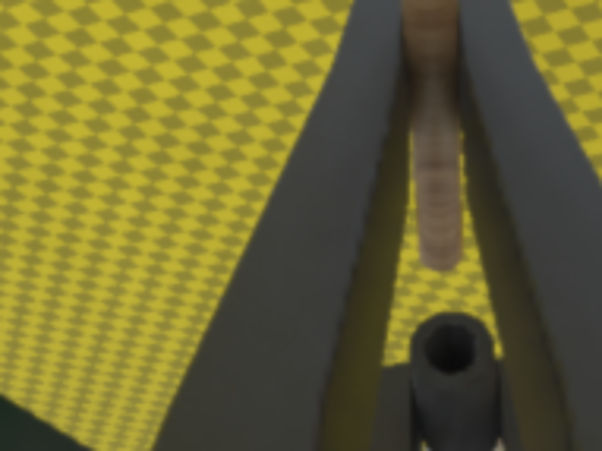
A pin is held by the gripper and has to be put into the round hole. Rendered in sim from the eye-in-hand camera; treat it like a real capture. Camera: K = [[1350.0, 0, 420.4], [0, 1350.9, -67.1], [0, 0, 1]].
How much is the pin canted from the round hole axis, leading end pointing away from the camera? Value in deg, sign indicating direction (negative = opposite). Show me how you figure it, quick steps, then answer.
If it were straight, the pin would be seen about 32° from end-on
It's seen about 33° from end-on
Its rear end leans 33 - 32 = 1° farther from the camera, so its leading end points closer to the camera
Answer: -1
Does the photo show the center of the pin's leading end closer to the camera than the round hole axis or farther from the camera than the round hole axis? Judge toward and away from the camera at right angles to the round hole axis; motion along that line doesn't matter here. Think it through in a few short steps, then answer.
Leading end at [441, 255], round hole at [451, 348]
Gap along the axis ≈ 16.1 mm
Pushed straight in, it lands at [449, 321]
Its miss has a component of 26.9 px farther from the camera
Scale that way ≈ 7.09 px/mm
Offset = 26.9 / 7.09 = 3.8 mm
Answer: farther
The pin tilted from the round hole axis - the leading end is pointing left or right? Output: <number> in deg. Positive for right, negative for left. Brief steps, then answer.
Leading end at [441, 255]
30 mm back along its center line: [434, 97]
If it were straight, that would be at [422, 105]
The difference has a component of 12.7 px right
At about 9.38 px/mm, that's 12.7 / 9.38 = 1.4 mm
Its rear end leans asin(1.4 / 30) = 3° that way, so its leading end points left
Answer: -3
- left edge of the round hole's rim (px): [424, 351]
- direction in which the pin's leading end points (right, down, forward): [0.04, 0.73, 0.69]
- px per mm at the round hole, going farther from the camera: 7.2
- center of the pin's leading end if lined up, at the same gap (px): [442, 283]
